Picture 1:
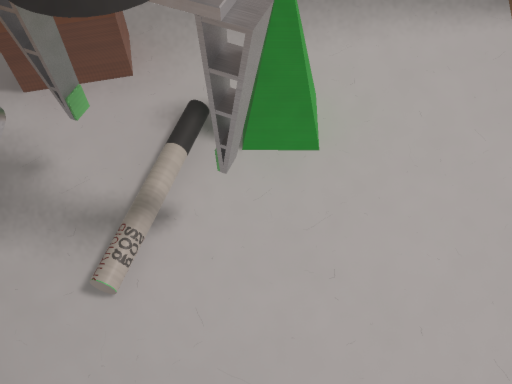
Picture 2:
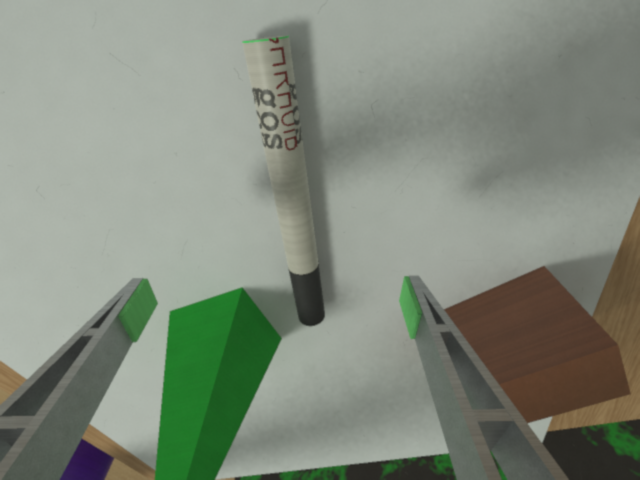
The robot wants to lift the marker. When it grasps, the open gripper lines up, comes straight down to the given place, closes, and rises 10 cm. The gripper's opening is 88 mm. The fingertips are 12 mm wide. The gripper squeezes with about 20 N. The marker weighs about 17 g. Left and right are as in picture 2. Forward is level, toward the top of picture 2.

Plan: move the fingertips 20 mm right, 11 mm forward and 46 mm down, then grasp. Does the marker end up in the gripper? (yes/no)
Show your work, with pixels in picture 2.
Open fingertips: (234, 201) and (426, 200)
Their height above the table: 8 mm
Way in: clear.
The fingers overlap it by 9 mm from their tips.
Width at the pads: 16 mm
Once gripped, the pads press on it head-on.
Weight: about 17 g
Center of mass: (295, 215), 7 mm horizontally from the middle of where it's gripped
The pads can hold that.
Answer: yes

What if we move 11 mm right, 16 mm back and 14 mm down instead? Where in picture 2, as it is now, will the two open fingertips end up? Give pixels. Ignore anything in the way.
(204, 294) and (412, 292)

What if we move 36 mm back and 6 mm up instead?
(174, 366) and (391, 363)

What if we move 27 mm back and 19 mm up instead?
(154, 384) and (401, 380)

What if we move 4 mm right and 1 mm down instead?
(165, 289) and (411, 286)

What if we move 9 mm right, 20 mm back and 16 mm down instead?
(205, 297) and (407, 295)

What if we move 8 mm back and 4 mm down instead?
(164, 298) and (395, 296)
